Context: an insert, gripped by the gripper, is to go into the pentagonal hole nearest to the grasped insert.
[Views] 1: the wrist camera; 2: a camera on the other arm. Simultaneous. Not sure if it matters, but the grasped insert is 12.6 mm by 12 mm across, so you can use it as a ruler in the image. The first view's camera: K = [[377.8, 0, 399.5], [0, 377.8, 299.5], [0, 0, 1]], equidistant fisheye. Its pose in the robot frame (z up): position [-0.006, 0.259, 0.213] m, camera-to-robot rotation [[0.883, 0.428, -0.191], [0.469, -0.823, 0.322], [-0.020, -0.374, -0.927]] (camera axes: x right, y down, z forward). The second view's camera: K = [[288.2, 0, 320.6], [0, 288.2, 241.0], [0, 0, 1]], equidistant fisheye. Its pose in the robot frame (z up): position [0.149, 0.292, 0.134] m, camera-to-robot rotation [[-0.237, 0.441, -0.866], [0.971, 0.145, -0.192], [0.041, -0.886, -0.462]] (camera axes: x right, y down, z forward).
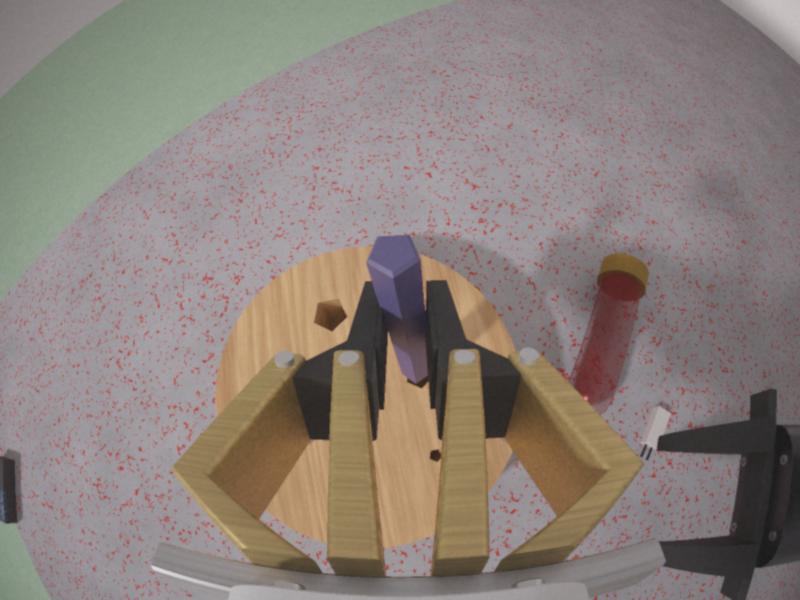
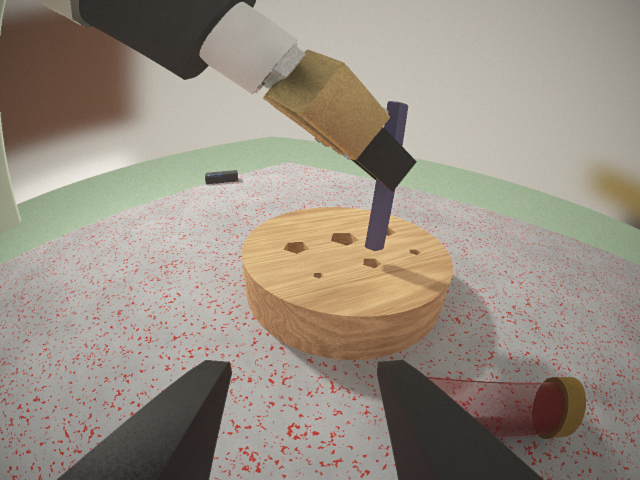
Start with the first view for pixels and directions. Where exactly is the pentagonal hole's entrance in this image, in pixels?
(419, 375)
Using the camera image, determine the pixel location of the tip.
(416, 370)
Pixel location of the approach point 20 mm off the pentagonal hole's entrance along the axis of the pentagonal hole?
(420, 366)
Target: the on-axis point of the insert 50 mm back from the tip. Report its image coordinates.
(407, 325)
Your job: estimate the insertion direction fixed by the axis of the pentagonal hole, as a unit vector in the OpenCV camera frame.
[0.02, 0.37, 0.93]
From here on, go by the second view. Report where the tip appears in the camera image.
(373, 248)
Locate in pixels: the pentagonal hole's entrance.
(371, 262)
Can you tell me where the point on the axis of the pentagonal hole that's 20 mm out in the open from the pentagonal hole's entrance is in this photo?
(375, 235)
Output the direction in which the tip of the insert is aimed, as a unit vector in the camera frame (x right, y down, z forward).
[-0.11, 0.92, 0.37]
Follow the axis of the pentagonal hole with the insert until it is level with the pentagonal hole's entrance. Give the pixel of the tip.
(371, 261)
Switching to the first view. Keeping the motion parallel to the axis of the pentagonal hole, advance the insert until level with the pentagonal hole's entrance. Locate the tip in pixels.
(415, 374)
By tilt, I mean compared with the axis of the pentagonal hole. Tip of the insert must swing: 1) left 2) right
1
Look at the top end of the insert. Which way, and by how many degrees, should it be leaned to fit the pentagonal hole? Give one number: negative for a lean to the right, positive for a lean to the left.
-4°
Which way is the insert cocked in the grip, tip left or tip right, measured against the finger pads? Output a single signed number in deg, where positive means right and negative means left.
4
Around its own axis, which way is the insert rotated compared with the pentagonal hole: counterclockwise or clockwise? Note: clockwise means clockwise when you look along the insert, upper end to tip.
Clockwise
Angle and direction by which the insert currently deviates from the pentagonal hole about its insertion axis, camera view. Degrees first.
11° clockwise
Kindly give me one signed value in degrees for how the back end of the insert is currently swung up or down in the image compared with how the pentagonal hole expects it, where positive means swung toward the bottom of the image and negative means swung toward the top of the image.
-6°
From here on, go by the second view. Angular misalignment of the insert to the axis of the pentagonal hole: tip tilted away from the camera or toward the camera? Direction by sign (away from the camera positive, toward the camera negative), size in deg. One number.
-6
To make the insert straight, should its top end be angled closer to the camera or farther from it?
It should be angled closer to the camera.
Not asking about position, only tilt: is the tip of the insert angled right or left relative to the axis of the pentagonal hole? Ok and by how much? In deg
Left, 3°
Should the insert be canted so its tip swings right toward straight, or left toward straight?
Right
